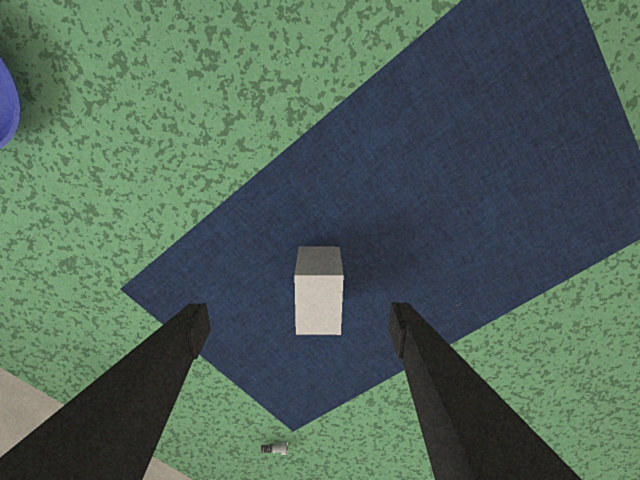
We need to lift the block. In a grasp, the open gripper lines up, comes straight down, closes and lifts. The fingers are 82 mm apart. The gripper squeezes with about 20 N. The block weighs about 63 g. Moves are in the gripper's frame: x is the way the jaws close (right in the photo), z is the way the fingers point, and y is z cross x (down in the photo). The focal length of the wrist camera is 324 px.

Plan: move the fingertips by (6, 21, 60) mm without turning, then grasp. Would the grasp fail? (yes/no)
yes

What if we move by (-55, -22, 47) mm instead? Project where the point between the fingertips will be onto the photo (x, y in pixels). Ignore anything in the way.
(204, 232)

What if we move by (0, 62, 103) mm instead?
(308, 301)
